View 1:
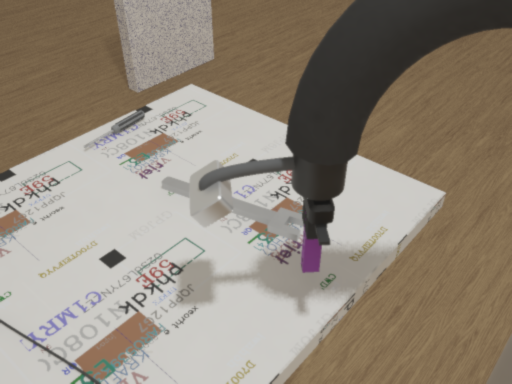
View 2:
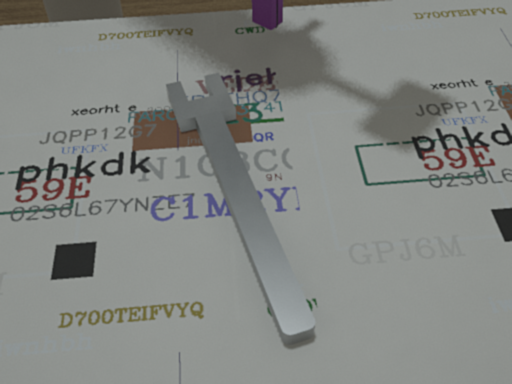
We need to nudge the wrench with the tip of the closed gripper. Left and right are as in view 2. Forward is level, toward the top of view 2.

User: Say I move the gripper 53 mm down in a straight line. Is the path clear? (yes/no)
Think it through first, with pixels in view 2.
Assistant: Path of the gripper's tip: (267, 23) to (267, 75)
Height above the table: 18 mm to -34 mm
After 19 mm, a finger hits the table at (276, 47).
Answer: no
